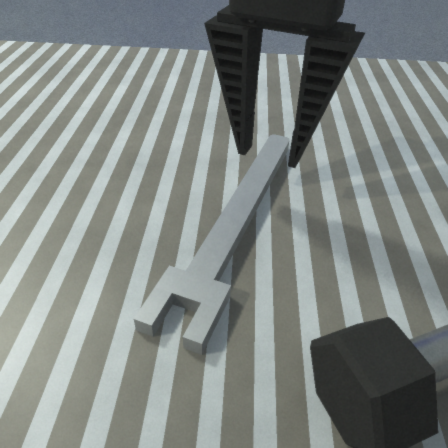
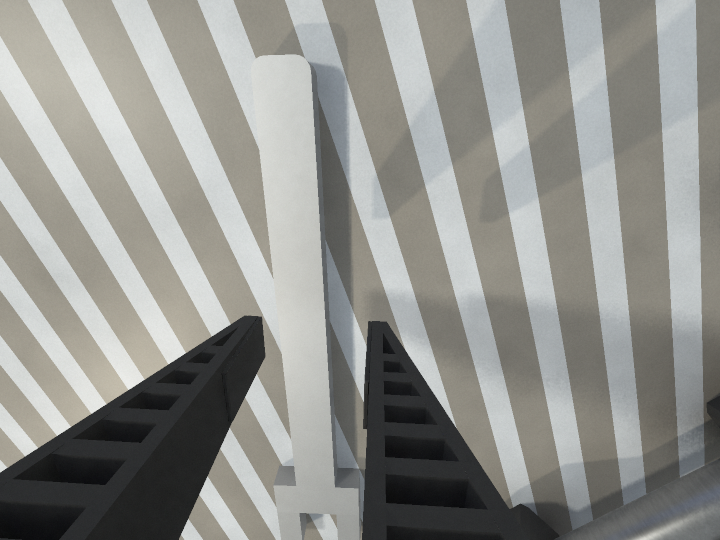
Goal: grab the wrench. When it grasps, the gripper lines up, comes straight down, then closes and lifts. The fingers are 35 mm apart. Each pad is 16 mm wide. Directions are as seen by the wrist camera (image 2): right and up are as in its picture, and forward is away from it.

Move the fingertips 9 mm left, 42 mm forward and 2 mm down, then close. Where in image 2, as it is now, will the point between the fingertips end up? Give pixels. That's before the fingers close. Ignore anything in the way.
[306, 325]

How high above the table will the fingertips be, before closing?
6 mm

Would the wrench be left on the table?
No

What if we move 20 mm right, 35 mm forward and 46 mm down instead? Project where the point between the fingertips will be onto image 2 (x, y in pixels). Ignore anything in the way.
[371, 430]
